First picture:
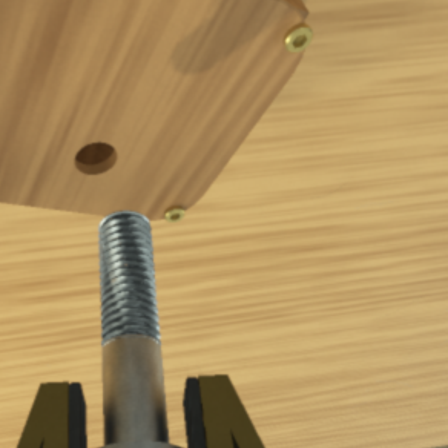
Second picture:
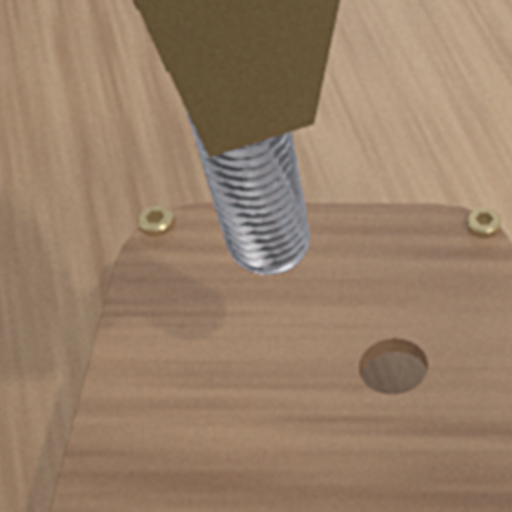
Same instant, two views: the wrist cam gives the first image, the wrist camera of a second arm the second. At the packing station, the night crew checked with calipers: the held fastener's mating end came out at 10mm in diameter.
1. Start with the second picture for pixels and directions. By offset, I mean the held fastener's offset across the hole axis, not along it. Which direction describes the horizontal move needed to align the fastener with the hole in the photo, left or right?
Right
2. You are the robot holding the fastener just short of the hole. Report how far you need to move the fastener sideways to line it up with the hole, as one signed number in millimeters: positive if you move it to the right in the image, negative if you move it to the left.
+13.4 mm
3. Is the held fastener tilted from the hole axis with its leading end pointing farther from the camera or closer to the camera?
Farther
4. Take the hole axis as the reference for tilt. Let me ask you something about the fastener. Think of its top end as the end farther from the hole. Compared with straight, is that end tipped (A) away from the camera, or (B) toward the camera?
B
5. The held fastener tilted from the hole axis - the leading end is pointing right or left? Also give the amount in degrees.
Left, 1 deg
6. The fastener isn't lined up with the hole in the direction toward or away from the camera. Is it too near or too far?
Too near
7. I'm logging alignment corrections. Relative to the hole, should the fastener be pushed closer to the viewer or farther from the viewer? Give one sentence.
It should be pushed farther from the viewer.
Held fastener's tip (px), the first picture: (124, 226)
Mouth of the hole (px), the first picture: (95, 159)
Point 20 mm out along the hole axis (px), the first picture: (110, 223)
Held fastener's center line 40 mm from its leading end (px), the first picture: (135, 432)
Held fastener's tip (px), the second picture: (269, 242)
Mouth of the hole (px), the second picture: (393, 365)
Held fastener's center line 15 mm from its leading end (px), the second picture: (250, 161)
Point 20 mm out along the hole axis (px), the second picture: (384, 277)
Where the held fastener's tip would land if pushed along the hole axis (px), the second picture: (305, 392)
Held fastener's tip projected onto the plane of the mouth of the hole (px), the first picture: (96, 112)
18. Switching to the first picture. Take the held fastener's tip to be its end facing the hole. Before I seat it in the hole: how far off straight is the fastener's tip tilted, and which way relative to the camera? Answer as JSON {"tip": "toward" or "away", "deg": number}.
{"tip": "away", "deg": 2}
